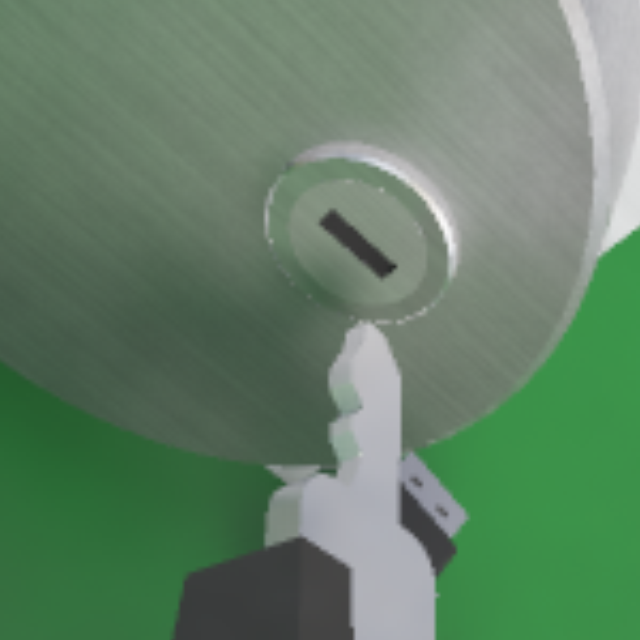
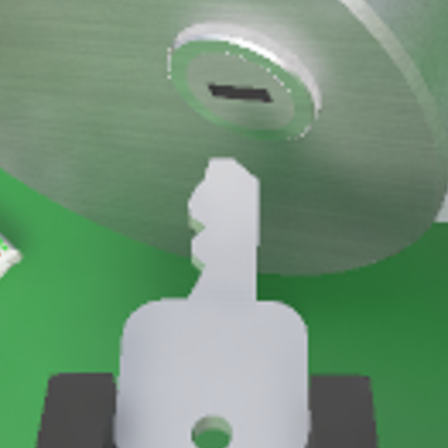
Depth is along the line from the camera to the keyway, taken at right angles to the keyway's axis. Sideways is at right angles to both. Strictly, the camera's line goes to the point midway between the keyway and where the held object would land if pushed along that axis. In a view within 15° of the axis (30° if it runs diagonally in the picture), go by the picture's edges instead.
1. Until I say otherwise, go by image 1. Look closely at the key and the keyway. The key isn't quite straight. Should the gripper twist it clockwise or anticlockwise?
anticlockwise

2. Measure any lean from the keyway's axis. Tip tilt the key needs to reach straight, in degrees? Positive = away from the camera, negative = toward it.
+6°

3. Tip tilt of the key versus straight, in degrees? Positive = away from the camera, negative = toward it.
-6°

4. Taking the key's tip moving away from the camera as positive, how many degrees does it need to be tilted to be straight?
6°

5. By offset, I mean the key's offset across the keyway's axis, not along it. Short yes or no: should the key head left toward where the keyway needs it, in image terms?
Yes

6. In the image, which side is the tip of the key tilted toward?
Left
